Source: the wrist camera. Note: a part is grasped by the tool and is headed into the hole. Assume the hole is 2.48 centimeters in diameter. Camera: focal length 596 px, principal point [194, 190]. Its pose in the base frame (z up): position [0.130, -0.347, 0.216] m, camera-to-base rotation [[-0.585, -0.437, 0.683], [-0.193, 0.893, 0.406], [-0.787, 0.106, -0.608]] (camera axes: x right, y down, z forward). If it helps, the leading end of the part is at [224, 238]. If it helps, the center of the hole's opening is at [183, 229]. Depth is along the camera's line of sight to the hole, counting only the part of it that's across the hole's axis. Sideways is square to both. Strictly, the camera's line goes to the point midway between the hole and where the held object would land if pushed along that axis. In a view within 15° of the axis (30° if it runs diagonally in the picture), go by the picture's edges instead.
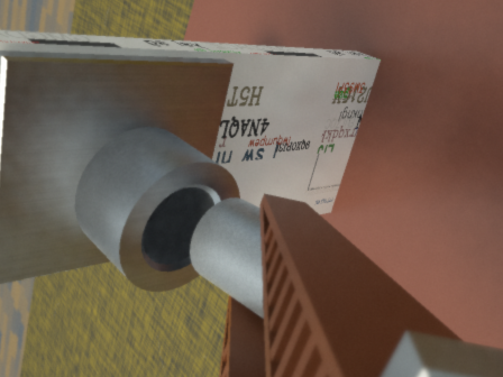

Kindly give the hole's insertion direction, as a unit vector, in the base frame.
[1.00, 0.00, 0.00]
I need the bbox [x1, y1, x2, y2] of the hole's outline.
[146, 189, 218, 267]
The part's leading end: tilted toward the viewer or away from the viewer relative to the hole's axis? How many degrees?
away, 5 degrees
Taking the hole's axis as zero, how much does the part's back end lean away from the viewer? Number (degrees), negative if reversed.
-5
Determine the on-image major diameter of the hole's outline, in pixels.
88 px
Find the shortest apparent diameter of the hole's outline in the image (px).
58 px
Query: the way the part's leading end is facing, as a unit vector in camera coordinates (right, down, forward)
[-0.60, -0.32, 0.73]
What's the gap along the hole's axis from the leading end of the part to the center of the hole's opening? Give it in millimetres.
7.3 mm
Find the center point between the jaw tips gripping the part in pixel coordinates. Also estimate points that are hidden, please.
[265, 251]
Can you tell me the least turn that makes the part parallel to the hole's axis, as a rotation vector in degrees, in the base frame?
[0, 0, -7]
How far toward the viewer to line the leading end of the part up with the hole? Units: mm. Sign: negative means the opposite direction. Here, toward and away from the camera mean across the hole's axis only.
7.9
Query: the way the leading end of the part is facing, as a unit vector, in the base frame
[0.99, 0.13, 0.00]
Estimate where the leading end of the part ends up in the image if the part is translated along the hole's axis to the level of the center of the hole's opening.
[209, 226]
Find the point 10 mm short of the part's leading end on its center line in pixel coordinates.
[248, 252]
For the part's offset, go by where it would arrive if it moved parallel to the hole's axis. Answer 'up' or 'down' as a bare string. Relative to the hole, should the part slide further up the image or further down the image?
down
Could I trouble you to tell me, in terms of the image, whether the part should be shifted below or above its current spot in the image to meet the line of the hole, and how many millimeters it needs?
Below, 5.3 mm
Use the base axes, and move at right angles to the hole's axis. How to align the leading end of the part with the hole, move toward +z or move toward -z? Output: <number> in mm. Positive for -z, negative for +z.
-9.4
